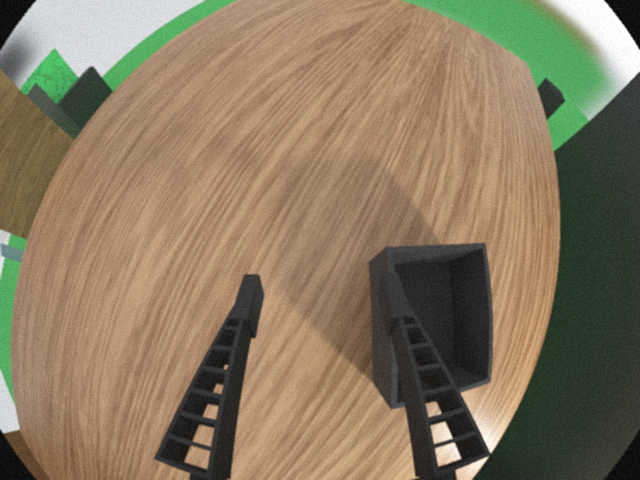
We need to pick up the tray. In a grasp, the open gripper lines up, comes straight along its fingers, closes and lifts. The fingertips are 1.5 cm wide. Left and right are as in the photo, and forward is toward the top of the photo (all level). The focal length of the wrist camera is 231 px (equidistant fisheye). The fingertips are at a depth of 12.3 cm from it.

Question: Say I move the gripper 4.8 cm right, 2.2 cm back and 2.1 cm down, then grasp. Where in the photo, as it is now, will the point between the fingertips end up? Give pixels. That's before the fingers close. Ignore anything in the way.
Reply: (395, 320)

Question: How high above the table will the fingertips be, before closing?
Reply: 4.9 cm

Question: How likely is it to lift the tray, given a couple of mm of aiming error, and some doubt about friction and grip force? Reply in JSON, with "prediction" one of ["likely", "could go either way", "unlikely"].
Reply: {"prediction": "likely"}
